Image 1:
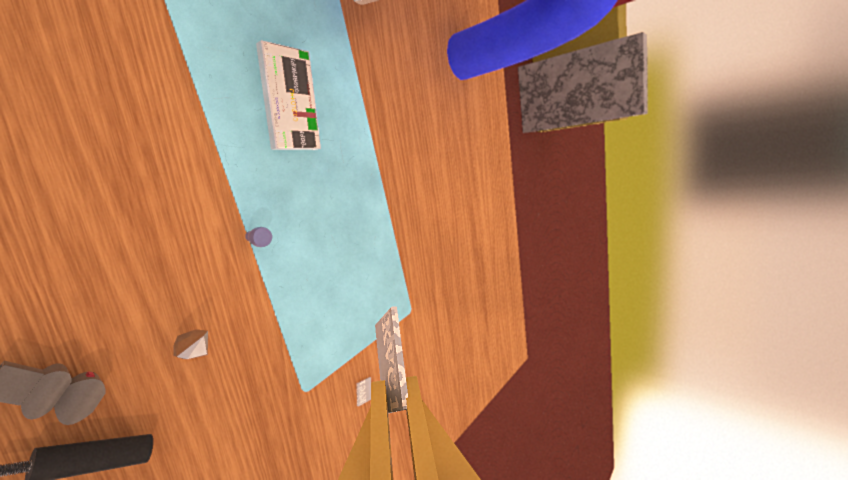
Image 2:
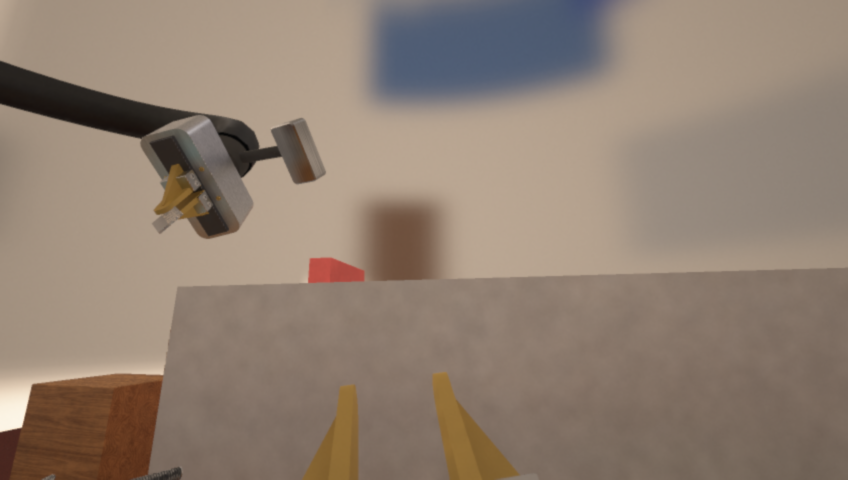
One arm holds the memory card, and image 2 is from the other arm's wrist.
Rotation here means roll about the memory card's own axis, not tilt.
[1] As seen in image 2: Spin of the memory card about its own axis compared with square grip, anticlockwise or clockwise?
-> anticlockwise

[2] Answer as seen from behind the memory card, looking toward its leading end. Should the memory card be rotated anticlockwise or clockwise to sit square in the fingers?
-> anticlockwise

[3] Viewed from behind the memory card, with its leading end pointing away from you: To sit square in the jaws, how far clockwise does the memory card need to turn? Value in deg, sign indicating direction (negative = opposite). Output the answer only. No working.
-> -16

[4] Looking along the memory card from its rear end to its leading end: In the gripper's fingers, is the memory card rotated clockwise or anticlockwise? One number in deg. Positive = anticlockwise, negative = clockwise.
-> -16
